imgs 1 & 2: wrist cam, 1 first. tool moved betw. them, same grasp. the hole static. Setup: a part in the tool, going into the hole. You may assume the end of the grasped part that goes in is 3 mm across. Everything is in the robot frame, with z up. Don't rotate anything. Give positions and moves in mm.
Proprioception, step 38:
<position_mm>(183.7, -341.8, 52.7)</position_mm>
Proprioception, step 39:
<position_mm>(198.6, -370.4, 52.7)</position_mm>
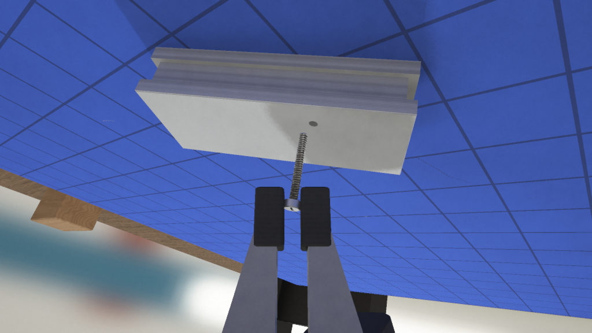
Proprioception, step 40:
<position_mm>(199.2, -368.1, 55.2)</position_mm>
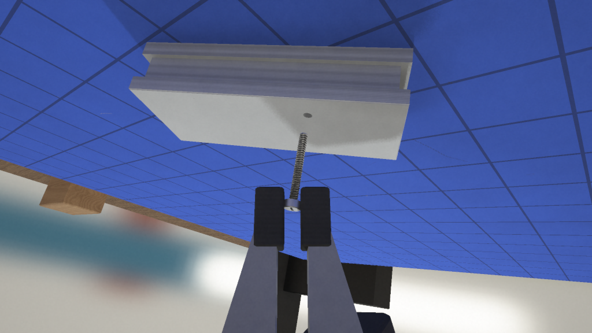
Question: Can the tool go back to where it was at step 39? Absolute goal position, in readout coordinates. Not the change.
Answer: (198.6, -370.4, 52.7)
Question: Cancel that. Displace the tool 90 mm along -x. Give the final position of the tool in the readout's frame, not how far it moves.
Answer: (109.2, -368.1, 55.2)
